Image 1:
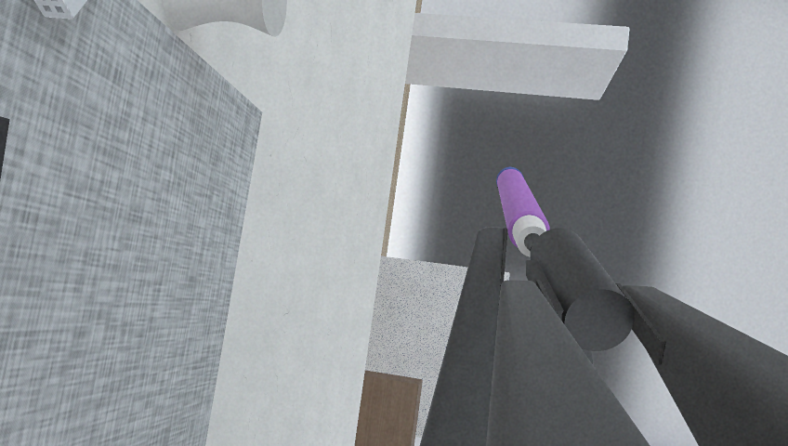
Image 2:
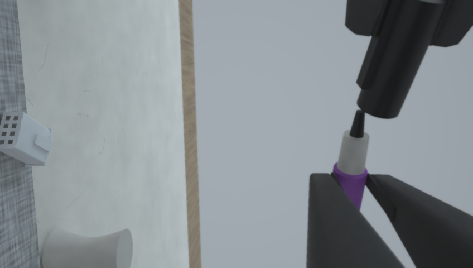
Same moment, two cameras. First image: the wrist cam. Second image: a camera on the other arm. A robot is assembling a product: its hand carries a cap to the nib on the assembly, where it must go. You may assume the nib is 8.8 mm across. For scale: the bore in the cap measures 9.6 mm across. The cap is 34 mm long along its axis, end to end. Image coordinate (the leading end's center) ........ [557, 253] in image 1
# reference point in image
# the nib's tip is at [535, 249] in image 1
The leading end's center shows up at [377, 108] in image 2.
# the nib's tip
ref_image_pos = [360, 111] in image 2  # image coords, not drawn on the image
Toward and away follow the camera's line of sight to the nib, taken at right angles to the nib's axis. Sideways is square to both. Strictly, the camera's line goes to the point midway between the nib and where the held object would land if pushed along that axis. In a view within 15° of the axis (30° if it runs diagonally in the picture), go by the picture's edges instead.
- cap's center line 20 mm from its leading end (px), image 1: [579, 289]
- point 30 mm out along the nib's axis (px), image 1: [550, 287]
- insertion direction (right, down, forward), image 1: [0.13, -0.19, 0.97]
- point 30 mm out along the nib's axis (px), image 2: [378, 9]
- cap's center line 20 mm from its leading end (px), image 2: [401, 46]
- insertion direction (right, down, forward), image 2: [-0.02, 0.89, 0.45]
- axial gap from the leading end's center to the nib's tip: 1.2 mm
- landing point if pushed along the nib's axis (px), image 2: [376, 111]
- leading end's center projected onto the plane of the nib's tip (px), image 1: [556, 251]

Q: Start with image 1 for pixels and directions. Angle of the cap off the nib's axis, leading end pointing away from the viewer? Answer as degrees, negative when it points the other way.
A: -10

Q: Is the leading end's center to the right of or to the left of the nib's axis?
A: right

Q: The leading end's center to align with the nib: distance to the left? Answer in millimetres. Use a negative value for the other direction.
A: 4.1

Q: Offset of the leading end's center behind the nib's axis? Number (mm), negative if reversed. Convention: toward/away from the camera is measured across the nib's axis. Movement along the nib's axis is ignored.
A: 2.4

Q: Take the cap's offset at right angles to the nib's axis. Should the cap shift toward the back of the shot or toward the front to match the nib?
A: Toward the front

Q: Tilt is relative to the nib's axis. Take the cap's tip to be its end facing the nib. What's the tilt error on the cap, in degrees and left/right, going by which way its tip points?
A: 3° left

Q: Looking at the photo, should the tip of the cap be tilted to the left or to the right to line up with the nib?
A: To the right.

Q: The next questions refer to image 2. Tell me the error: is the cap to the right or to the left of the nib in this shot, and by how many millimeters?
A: To the right, 4.5 millimeters

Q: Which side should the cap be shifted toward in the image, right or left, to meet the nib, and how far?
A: Left, 4.5 mm
